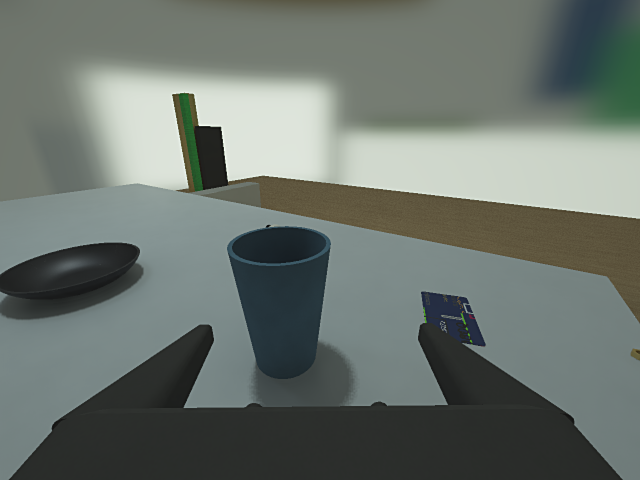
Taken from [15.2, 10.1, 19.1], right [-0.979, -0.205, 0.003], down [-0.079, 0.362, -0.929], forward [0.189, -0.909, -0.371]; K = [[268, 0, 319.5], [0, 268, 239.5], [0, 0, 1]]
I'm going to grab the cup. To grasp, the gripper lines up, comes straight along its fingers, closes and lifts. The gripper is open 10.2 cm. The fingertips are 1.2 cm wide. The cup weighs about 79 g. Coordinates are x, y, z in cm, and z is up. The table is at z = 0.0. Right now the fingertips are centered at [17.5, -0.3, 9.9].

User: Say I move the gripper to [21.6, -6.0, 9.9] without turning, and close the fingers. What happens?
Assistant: It slips out as the fingers close.

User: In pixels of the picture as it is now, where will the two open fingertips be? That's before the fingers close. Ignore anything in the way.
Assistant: [206, 271] and [349, 271]

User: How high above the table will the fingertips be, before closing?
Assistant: 9.9 cm

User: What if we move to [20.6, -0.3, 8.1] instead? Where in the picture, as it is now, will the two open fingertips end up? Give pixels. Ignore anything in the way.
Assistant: [166, 351] and [355, 349]

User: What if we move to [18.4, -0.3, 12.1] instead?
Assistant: [190, 293] and [406, 292]

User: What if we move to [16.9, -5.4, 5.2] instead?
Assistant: [270, 337] and [410, 336]

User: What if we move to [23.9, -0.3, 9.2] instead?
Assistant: [110, 327] and [296, 326]
